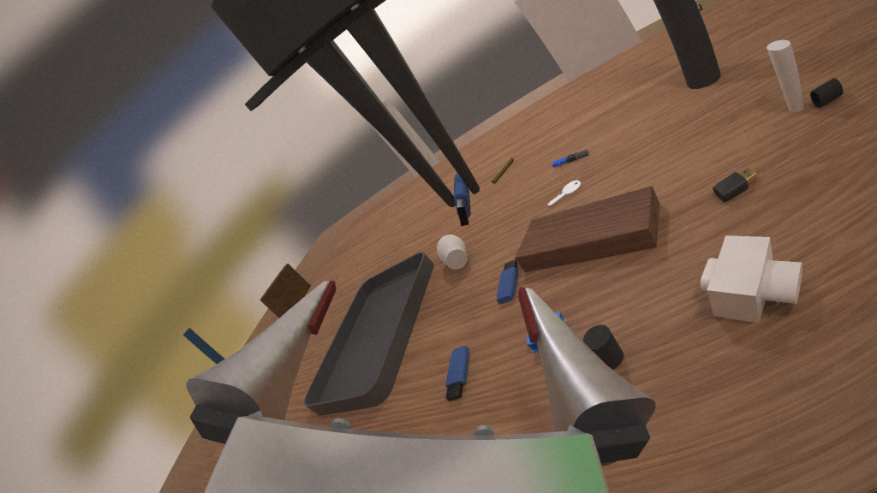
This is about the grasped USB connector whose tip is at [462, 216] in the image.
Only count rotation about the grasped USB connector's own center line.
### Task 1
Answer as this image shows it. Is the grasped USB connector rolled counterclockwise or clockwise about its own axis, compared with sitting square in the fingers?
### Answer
Clockwise
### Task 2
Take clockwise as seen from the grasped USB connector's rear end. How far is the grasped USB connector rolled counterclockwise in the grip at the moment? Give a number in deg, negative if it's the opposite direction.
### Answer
21.0
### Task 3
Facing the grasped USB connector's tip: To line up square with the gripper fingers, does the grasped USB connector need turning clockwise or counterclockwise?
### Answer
Counterclockwise
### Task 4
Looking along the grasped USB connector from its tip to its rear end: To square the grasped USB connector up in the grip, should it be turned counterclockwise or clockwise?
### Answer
Counterclockwise
